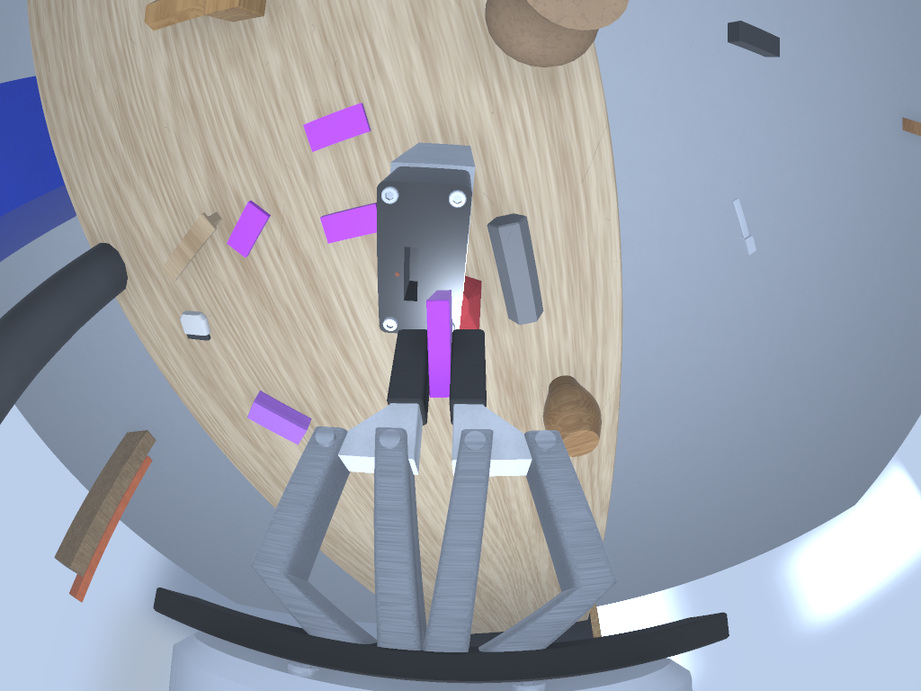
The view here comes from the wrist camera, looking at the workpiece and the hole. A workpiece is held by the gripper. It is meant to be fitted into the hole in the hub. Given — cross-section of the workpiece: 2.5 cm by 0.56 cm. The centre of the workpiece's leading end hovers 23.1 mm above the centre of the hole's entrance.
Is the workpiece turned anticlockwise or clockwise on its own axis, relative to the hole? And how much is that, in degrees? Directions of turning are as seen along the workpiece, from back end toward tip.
Anticlockwise, 6°
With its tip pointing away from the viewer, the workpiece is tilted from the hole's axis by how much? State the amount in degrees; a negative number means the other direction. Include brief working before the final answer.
If it were straight, the workpiece would be seen about 32° from end-on
It's seen about 8° from end-on
Its back end leans 32 - 8 = 24° toward the viewer, so its tip points away from the viewer
Answer: 24
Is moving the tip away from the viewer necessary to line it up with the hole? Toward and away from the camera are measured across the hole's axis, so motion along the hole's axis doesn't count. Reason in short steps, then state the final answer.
Tip at (444, 322), hole at (410, 274)
Gap along the axis ≈ 23.1 mm
Pushed straight in, it lands at (447, 294)
Its miss has a component of 13.4 px away from the viewer
Scale that way ≈ 2.08 px/mm
Offset = 13.4 / 2.08 = 6.4 mm
Answer: No
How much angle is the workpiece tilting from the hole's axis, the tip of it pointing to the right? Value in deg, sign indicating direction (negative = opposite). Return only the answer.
4
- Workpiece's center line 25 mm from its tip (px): (442, 333)
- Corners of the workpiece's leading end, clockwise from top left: (436, 290), (451, 289), (452, 354), (438, 354)
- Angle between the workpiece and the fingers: 38°
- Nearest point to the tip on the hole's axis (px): (403, 300)
